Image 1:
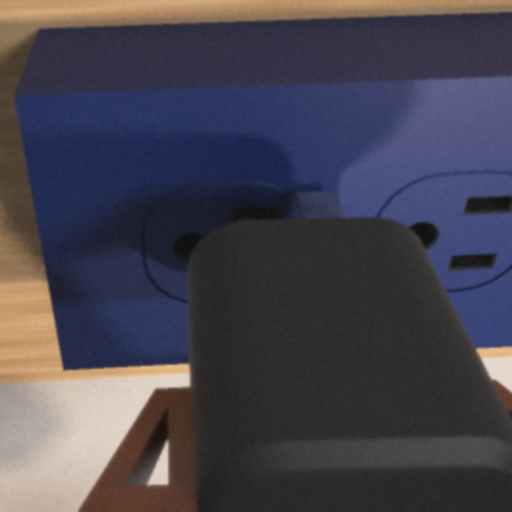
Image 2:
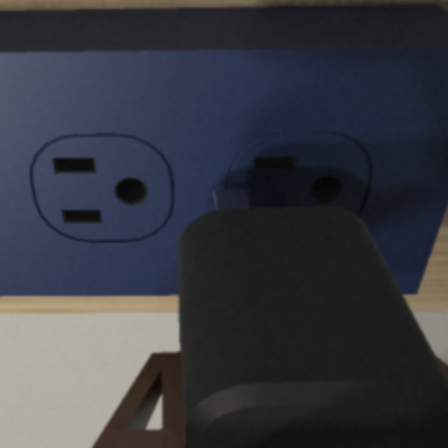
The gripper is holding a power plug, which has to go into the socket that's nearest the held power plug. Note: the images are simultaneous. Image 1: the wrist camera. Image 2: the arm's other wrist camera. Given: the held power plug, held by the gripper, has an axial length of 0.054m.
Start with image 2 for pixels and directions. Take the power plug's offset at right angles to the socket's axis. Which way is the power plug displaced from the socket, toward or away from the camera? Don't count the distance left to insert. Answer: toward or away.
away
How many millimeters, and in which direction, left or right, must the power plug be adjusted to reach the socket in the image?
10.1 mm, right
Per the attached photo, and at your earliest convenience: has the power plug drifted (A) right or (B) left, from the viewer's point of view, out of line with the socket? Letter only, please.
B
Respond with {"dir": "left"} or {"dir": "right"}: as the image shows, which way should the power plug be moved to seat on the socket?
{"dir": "right"}
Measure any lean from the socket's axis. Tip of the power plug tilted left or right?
Left
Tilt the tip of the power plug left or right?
Right
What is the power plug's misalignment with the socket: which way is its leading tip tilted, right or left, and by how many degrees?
Left, 1.8 degrees
